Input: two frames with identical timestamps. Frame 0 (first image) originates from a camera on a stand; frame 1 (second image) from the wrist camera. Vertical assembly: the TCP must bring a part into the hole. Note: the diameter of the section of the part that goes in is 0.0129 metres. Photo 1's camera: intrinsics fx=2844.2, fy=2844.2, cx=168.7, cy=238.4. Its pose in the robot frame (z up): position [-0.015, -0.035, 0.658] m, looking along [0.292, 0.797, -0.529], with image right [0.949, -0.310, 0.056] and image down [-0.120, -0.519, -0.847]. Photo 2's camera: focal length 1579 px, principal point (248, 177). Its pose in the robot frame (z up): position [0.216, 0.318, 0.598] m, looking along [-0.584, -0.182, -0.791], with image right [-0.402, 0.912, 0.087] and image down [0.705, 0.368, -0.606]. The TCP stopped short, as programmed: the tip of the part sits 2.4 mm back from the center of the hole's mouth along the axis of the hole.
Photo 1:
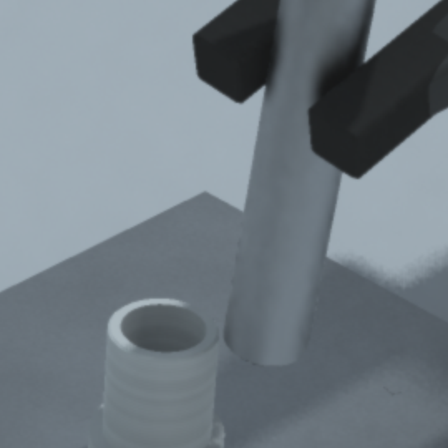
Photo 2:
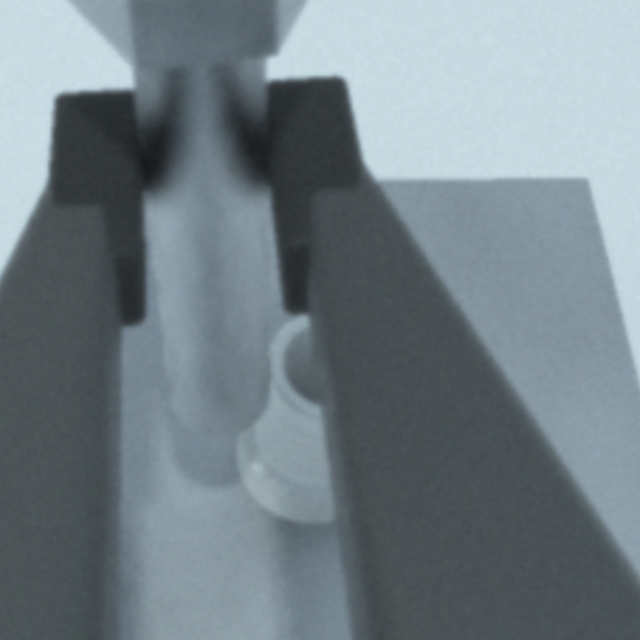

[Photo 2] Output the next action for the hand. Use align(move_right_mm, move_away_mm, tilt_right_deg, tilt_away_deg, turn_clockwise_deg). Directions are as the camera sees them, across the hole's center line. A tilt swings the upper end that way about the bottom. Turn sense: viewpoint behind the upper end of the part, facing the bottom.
align(13.4, 9.3, 6, 1, 0)
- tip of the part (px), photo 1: (264, 343)
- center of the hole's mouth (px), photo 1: (163, 327)
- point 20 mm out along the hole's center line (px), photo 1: (171, 214)
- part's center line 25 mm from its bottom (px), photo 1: (289, 208)
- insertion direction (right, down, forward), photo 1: [-0.06, 0.85, 0.53]
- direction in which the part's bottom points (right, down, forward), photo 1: [-0.12, 0.80, 0.59]
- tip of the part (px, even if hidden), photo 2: (219, 395)
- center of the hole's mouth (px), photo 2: (332, 364)
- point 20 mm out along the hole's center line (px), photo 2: (353, 280)
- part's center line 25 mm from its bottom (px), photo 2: (213, 286)
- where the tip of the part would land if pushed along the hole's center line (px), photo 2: (218, 404)
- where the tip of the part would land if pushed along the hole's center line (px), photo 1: (263, 357)
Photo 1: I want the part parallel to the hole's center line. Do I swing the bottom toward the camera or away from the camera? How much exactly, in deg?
toward, 4.3°
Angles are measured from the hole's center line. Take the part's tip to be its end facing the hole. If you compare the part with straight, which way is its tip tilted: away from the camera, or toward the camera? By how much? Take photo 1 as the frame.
Away from the camera, 4.3 degrees
